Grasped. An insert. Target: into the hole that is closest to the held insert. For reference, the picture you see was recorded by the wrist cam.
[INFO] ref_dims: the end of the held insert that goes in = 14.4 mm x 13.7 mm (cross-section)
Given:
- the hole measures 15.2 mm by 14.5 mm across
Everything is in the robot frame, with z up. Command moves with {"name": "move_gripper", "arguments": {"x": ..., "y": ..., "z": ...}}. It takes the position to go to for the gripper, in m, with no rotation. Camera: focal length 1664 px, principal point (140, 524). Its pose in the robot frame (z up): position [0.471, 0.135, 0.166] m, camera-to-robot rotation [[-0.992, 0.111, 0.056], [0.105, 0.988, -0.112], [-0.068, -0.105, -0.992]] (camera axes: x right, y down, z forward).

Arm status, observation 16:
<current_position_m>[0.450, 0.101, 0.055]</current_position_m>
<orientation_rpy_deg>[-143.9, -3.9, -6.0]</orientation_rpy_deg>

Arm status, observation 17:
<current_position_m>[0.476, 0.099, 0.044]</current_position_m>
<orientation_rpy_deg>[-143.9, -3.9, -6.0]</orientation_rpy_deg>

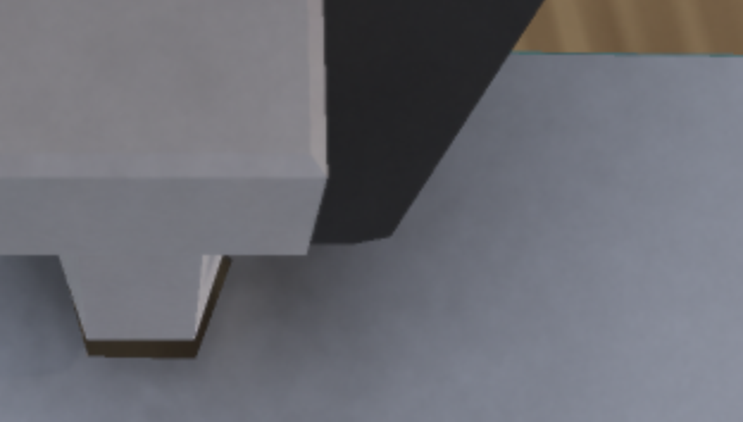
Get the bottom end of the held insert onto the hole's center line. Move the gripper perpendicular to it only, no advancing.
{"name": "move_gripper", "arguments": {"x": 0.476, "y": 0.099, "z": 0.044}}
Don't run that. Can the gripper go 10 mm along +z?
{"name": "move_gripper", "arguments": {"x": 0.476, "y": 0.099, "z": 0.054}}
